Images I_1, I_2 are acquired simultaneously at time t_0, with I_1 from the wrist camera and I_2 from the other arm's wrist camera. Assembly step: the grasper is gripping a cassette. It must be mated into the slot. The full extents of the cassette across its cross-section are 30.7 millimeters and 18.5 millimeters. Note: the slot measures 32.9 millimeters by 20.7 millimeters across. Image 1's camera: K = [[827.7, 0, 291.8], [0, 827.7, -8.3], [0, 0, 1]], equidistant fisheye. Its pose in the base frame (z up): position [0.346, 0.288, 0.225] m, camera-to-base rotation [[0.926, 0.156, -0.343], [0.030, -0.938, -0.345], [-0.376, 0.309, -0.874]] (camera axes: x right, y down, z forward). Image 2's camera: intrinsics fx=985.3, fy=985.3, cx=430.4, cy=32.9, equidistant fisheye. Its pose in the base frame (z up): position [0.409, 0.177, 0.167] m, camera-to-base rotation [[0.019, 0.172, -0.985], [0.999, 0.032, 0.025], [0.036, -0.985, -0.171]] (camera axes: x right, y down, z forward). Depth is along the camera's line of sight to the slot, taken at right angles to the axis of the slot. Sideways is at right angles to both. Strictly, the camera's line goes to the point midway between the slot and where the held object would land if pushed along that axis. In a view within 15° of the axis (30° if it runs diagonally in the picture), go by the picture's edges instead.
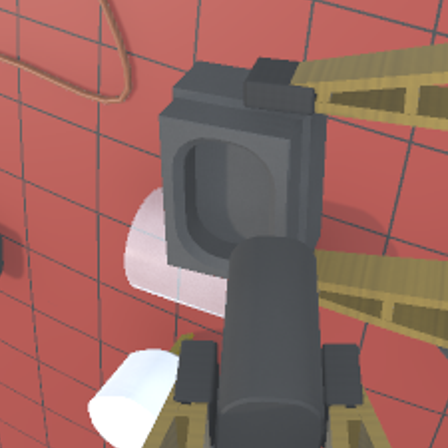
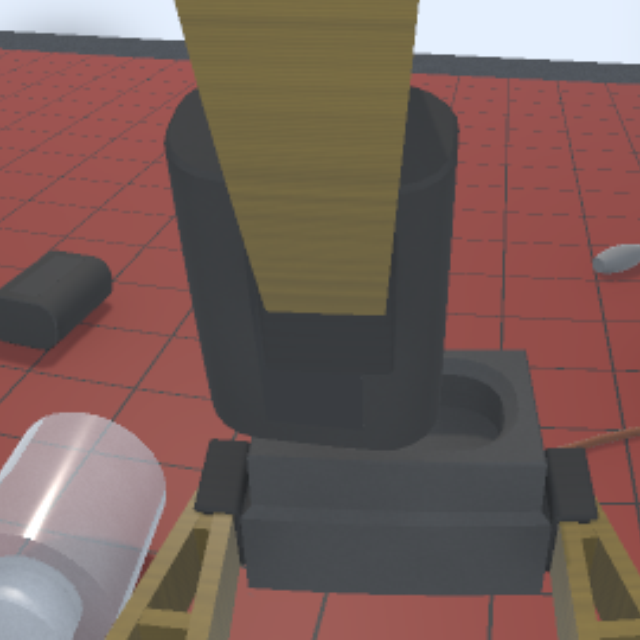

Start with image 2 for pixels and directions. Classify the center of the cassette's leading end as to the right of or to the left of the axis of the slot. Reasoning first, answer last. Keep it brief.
Leading end at (326, 391), slot at (398, 400)
Gap along the axis ≈ 12.6 mm
Pushed straight in, it lands at (328, 461)
Its miss has a component of 69.9 px left
Scale that way ≈ 6.78 px/mm
Offset = 69.9 / 6.78 = 10.3 mm
So: left

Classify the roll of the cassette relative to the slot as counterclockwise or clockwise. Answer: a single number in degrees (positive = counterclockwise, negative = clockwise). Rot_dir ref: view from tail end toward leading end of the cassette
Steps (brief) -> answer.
Across its leading end, its midline runs from (220, 379) to (436, 400)
Matched to the slot, that would run from (218, 385) to (436, 394)
So it's rolled about 4° clockwise
So: -4

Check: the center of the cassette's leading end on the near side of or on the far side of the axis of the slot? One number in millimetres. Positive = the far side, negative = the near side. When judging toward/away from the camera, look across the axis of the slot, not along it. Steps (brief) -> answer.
Image 2: leading end at (326, 391), slot at (398, 400)
Image 1: leading end at (269, 289), slot at (223, 209)
Let g be the gap along the axis, d the offset away from image 2's camera, and s the offset to the right in image 2
s ≈ -10.3 mm
In image 2 it looks 0.9 mm out along the axis: 0.8 g + 0.6 d + 0.02 s = 0.9
In image 1 it looks 18.1 mm across the axis (right is positive): -0.87 d - 0.49 s = 18.1
Solving: g = 12.6 mm, d = -15.0 mm
So: -15.0

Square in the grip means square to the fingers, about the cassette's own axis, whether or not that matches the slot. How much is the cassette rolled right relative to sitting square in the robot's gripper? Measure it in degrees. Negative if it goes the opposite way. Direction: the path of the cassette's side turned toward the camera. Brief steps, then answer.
Across its leading end, its midline runs from (220, 379) to (436, 400)
Square in the fingers, that would run from (218, 385) to (436, 394)
So it's rolled about 4° left
So: -4

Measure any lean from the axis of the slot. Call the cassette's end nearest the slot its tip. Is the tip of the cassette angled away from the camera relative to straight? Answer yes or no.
yes

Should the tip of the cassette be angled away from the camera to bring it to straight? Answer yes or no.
no
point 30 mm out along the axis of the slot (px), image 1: (169, 289)
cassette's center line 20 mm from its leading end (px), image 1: (268, 354)
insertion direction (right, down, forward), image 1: [0.29, -0.33, 0.90]
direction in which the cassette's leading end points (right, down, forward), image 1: [-0.01, -0.35, 0.94]
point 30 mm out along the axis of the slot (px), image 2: (402, 229)
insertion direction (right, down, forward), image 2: [-0.03, 0.96, 0.26]
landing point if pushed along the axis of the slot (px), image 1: (286, 256)

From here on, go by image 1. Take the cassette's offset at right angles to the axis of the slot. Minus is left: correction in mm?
-18.0 mm
